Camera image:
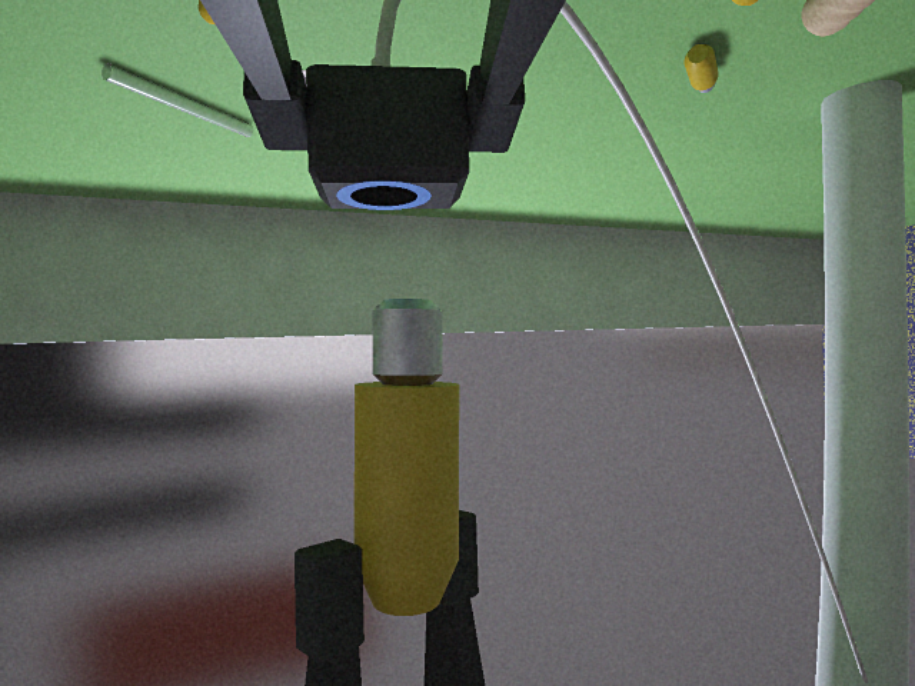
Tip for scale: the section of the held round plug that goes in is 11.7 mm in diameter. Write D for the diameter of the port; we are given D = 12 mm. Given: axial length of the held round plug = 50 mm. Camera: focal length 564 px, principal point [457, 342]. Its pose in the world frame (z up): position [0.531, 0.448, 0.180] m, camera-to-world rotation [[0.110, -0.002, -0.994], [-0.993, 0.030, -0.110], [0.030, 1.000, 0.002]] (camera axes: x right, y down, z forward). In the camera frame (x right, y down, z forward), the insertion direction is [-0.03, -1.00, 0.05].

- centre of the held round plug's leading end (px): [407, 300]
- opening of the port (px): [384, 196]
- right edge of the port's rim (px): [417, 196]
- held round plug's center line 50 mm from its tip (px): [406, 599]
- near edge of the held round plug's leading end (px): [408, 298]
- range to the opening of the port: 10.5 cm
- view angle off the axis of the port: 73 deg
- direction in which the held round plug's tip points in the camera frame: [0.00, -1.00, 0.01]
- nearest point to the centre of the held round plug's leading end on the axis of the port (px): [387, 305]
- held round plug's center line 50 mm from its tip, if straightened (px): [416, 604]
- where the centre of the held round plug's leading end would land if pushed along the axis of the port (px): [404, 185]

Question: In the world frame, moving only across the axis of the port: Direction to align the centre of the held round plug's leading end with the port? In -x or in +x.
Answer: -x

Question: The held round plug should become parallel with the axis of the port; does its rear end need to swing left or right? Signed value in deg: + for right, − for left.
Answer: +2

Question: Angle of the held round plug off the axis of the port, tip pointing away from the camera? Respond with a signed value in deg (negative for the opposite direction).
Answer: -2

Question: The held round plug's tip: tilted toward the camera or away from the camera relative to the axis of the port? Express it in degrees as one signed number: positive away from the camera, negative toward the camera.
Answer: -2

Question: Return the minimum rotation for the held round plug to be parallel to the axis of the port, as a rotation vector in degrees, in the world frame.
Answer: [2, 2, 0]

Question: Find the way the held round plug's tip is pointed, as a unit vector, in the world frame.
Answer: [-0.01, -0.04, -1.00]

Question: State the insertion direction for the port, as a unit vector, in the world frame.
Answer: [-0.05, 0.00, -1.00]

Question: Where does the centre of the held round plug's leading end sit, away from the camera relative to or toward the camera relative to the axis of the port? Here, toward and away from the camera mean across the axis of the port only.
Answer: toward

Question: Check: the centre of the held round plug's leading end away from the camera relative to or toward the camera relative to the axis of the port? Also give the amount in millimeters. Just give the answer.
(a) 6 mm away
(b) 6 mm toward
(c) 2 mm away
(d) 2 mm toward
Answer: b

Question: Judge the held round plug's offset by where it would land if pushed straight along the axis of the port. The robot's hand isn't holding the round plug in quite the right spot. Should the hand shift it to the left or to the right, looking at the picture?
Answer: It should shift it to the left.
